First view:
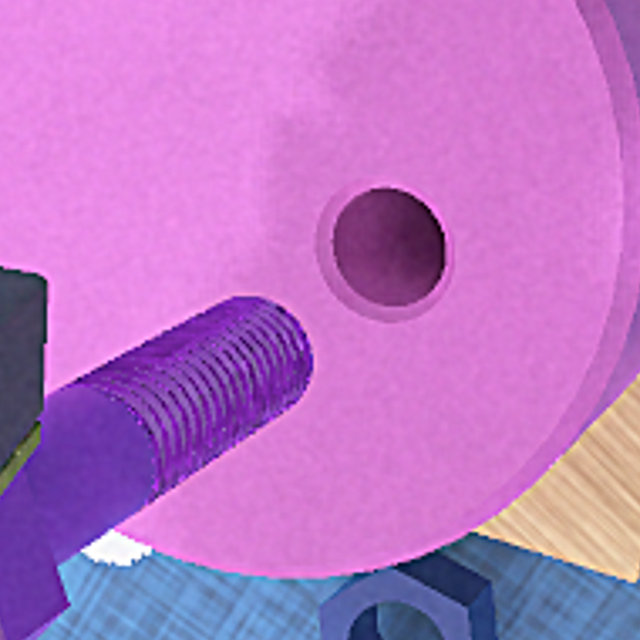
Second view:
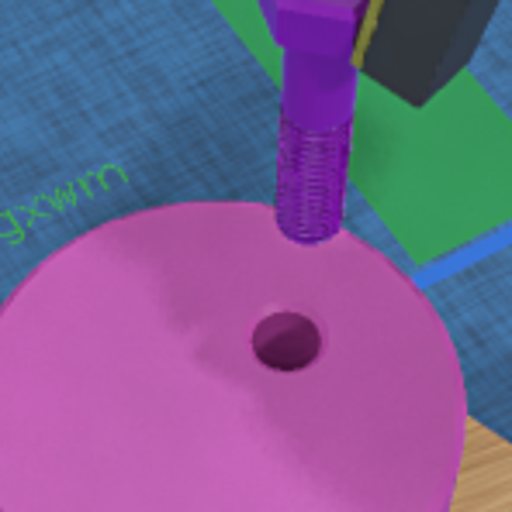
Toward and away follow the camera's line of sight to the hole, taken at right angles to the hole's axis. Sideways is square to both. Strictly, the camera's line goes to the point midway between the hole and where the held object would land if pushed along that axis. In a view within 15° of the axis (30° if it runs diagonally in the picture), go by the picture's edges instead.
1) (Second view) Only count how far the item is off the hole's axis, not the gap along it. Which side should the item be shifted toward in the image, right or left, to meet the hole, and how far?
Left, 2.8 mm

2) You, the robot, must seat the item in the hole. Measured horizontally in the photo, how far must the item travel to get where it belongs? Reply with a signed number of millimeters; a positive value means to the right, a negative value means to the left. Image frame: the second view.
-2.8 mm

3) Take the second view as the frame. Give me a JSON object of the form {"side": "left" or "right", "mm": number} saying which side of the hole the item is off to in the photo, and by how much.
{"side": "right", "mm": 2.8}
